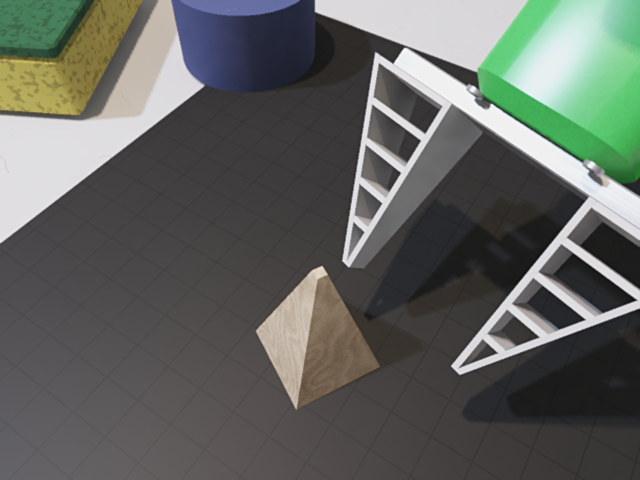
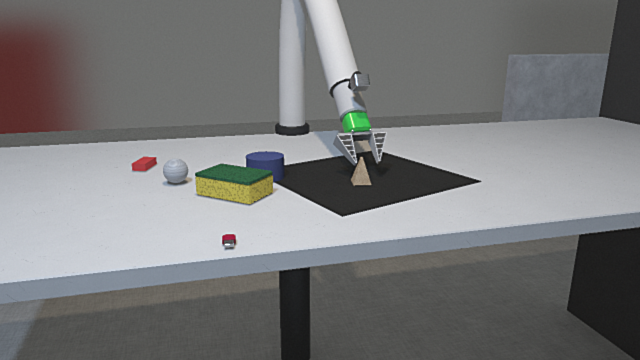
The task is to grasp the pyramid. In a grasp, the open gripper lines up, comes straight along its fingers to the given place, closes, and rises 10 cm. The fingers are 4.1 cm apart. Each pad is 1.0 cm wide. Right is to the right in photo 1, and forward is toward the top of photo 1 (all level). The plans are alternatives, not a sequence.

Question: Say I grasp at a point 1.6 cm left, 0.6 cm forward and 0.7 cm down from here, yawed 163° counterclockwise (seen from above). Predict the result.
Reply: It's held firmly, and lifts cleanly.

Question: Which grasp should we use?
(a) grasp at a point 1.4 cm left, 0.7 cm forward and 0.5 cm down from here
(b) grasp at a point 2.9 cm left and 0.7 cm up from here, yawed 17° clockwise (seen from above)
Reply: (b)

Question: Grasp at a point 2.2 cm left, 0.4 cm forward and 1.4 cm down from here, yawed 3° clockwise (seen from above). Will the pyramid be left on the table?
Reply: No.

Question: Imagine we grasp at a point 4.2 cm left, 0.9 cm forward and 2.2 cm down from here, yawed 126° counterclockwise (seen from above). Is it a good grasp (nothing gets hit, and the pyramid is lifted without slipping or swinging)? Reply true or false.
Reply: false

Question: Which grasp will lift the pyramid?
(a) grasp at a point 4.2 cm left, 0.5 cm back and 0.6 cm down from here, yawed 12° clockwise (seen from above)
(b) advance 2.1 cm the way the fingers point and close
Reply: (a)

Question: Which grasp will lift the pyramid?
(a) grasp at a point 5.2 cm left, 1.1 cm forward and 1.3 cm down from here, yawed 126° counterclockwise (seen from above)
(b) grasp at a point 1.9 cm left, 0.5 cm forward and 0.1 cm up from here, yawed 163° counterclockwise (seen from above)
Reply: (b)
